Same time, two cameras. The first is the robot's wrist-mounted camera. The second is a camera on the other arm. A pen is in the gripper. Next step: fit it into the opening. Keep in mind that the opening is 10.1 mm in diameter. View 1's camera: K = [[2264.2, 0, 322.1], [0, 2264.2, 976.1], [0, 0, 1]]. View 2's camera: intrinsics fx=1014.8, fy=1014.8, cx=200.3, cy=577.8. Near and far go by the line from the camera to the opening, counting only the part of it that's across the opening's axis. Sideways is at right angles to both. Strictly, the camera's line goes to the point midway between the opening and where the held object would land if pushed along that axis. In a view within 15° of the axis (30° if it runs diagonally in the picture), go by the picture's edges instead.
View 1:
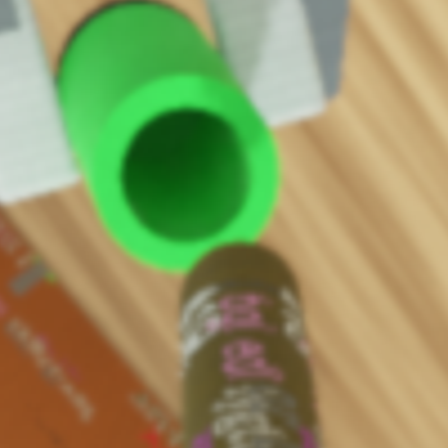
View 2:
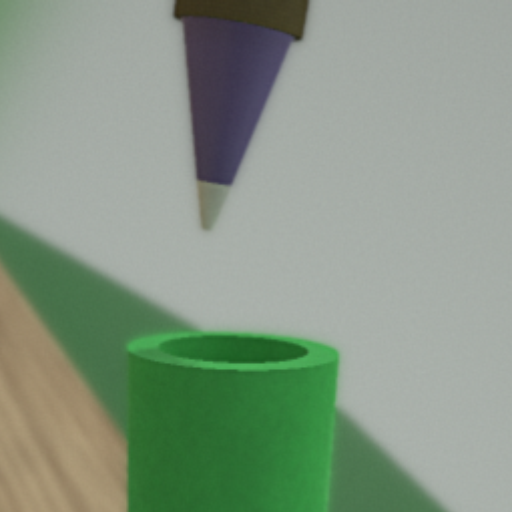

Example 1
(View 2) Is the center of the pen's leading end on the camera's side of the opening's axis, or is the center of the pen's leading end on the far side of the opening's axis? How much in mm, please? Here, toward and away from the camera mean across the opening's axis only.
Far side, 3.7 mm

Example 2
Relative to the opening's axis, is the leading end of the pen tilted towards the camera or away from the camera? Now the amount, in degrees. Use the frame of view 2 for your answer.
0 deg

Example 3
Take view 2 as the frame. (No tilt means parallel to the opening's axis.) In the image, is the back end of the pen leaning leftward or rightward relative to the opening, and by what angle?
Rightward, 7°

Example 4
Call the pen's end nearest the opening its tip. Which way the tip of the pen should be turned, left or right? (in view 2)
It should be turned to the right.

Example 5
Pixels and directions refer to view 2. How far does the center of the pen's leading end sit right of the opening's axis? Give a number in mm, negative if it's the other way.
-2.0

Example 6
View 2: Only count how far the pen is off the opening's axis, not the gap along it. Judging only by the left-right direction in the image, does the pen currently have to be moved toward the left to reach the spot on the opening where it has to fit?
No
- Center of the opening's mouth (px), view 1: (186,176)
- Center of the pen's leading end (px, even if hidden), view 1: (235,246)
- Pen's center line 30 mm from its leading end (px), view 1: (248,395)
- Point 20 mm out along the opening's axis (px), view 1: (226,251)
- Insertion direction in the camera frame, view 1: [-0.18, -0.54, 0.82]
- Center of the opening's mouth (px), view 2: (233,348)
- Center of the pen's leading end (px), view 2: (206,230)
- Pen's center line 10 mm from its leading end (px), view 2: (231,66)
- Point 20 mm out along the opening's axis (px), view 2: (247,5)
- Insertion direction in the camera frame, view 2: [-0.03, 0.92, 0.39]
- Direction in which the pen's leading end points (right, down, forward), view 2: [-0.16, 0.91, 0.38]
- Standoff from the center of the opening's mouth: 7.1 mm
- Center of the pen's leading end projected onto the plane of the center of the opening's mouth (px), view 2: (203,337)
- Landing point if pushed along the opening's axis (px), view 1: (221,220)

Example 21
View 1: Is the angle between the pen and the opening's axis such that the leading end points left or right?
Right
